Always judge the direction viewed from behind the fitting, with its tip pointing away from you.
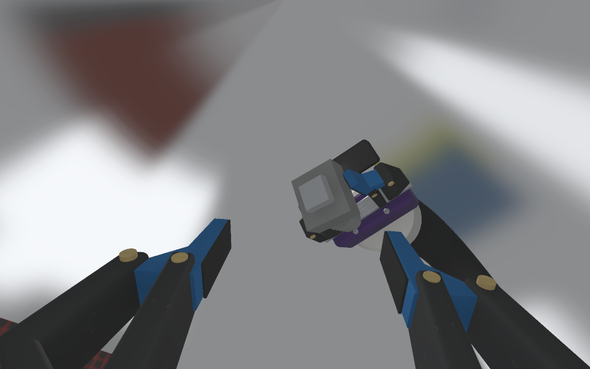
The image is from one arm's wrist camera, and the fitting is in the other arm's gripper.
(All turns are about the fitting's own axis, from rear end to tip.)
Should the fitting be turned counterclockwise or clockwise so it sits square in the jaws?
Clockwise
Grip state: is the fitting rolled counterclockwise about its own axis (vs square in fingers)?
Yes
